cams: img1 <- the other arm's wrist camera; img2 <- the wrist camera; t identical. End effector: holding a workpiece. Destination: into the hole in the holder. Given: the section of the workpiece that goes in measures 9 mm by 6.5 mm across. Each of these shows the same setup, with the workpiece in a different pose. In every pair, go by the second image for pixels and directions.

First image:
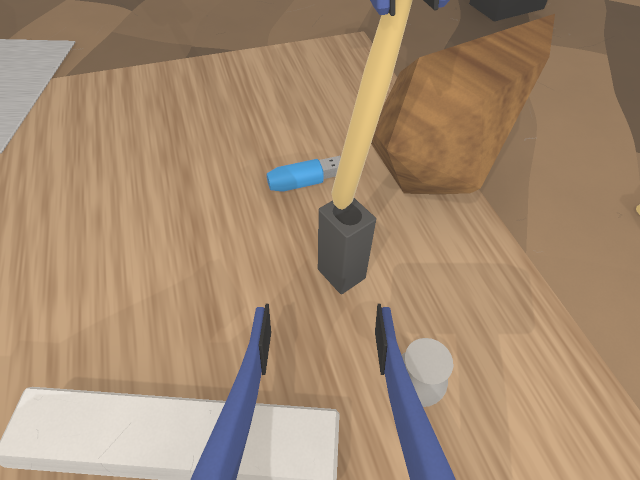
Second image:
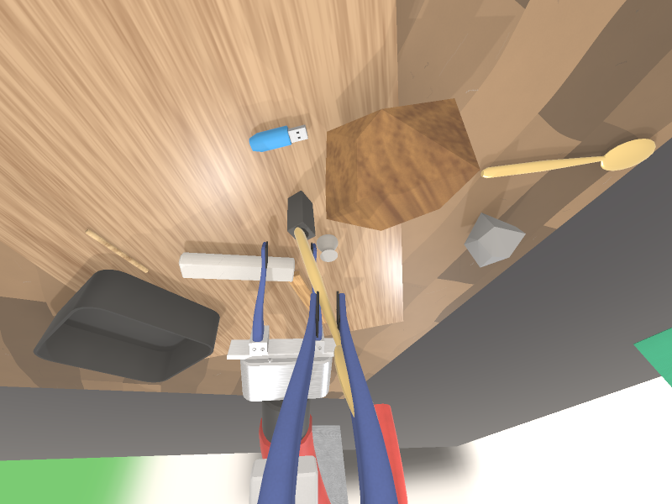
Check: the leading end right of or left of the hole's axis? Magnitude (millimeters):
left, 2.5 mm
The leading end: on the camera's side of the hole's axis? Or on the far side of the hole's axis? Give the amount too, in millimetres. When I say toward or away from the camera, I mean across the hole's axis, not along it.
camera's side, 4.0 mm
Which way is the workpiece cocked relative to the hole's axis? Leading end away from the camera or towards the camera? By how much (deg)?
away, 7°
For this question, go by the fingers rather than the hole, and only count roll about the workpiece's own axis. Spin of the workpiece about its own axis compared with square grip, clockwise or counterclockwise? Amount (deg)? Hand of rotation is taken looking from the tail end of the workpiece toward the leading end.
counterclockwise, 30°
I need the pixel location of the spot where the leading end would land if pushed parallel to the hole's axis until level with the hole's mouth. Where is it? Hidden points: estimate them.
[298, 229]

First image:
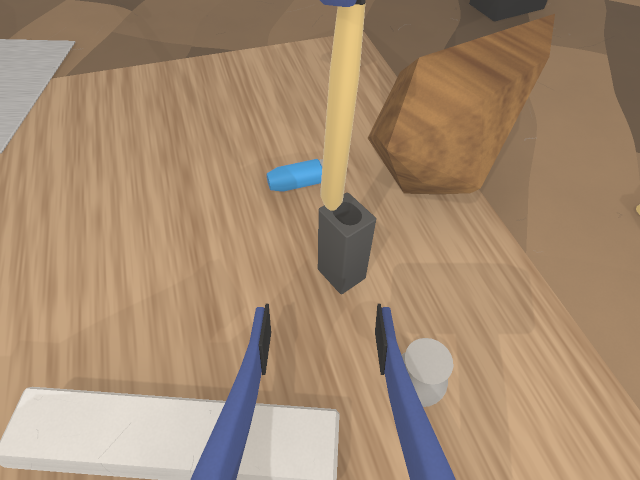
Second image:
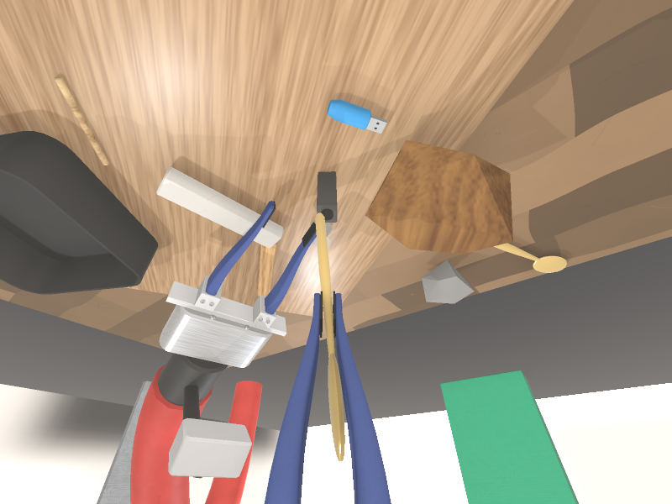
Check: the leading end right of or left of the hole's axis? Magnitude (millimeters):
left, 5.3 mm
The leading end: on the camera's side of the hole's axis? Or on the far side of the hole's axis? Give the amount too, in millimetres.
camera's side, 3.3 mm
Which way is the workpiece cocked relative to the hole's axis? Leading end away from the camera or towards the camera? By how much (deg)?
away, 2°
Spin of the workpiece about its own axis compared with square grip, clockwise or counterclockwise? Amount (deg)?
clockwise, 1°
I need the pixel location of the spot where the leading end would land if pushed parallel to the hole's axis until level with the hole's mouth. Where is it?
[319, 211]

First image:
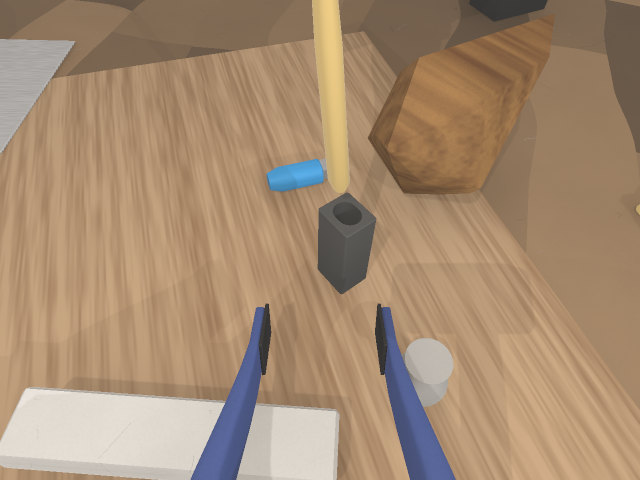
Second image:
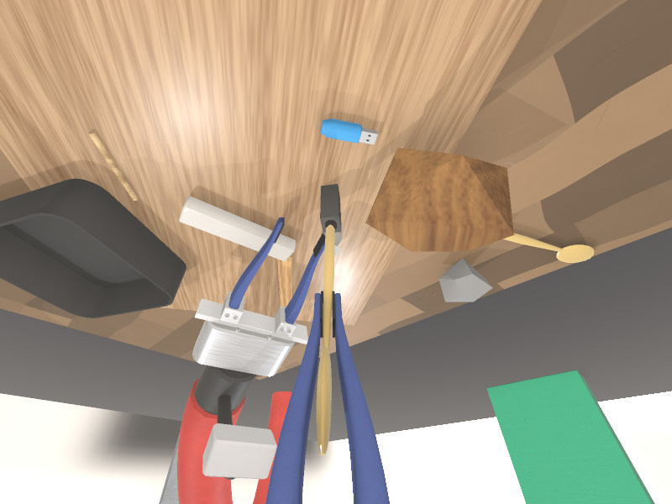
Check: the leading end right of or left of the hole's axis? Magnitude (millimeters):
left, 0.5 mm
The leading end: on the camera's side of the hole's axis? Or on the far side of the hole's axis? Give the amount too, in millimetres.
camera's side, 5.6 mm
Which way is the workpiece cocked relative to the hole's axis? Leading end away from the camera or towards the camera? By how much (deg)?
away, 10°
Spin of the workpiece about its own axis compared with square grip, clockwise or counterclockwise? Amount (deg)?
counterclockwise, 3°
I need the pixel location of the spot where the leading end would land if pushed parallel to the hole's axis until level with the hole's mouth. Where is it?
[330, 220]

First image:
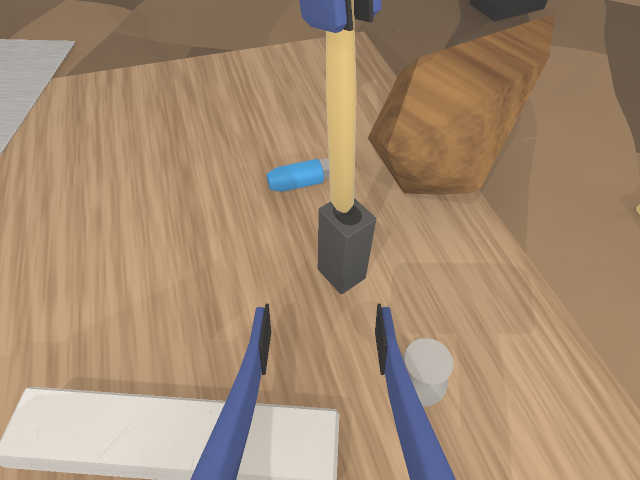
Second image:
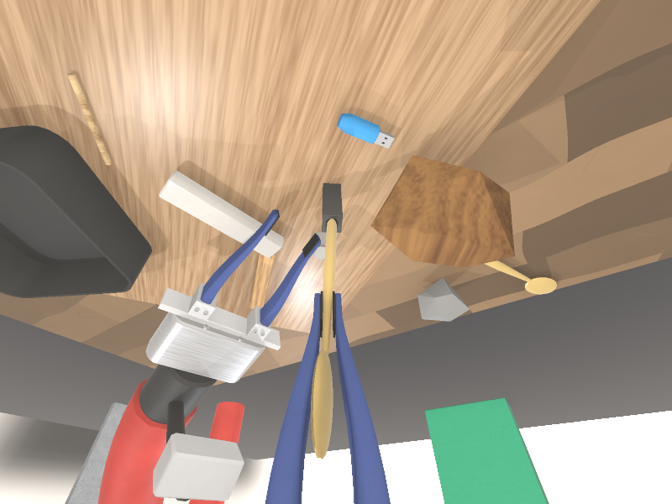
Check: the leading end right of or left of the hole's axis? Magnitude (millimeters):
right, 0.2 mm
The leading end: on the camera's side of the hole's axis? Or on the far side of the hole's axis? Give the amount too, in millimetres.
camera's side, 3.0 mm
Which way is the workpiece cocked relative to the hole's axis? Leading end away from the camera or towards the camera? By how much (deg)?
away, 2°
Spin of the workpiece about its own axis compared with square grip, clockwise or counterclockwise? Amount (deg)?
counterclockwise, 14°
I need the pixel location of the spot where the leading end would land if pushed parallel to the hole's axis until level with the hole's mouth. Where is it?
[332, 221]

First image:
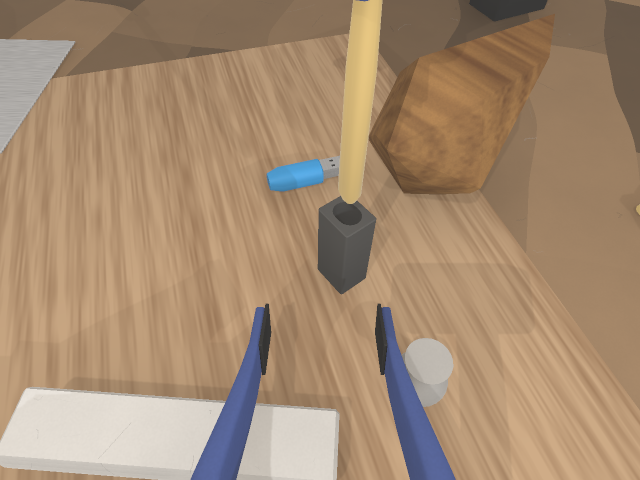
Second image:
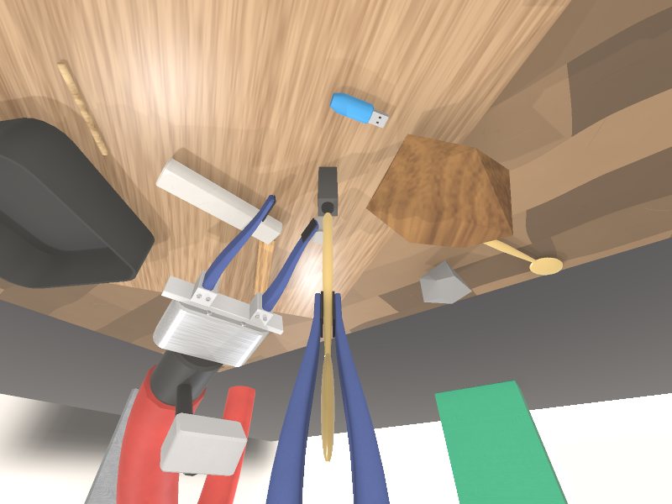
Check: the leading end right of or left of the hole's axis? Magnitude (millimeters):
0.0 mm
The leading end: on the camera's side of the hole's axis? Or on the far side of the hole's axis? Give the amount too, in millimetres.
0.0 mm
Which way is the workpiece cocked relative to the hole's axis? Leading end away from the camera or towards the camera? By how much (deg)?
0°
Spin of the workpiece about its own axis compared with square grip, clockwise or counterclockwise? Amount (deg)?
0°
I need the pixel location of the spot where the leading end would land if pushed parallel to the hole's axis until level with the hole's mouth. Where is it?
[327, 208]

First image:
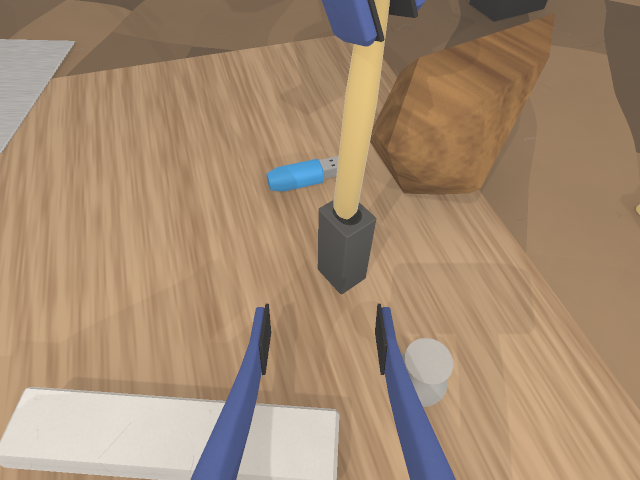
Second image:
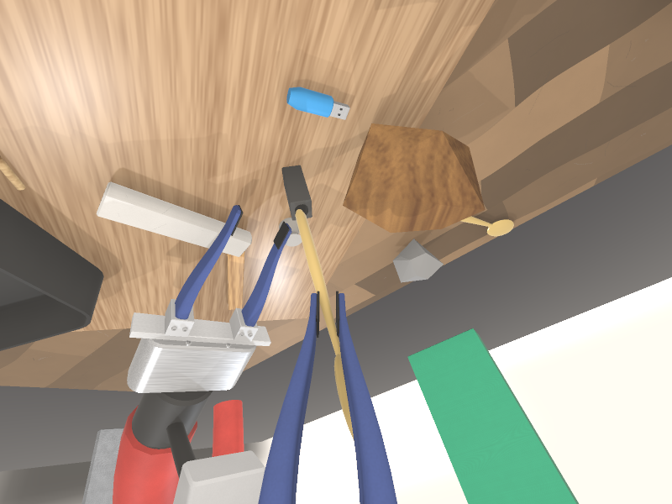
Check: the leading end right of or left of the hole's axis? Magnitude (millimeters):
left, 1.5 mm
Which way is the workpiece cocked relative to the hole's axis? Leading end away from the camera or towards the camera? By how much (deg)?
towards, 2°
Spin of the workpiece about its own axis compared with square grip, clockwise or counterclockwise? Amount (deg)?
counterclockwise, 23°
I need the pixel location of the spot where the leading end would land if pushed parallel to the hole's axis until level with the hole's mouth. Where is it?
[299, 211]
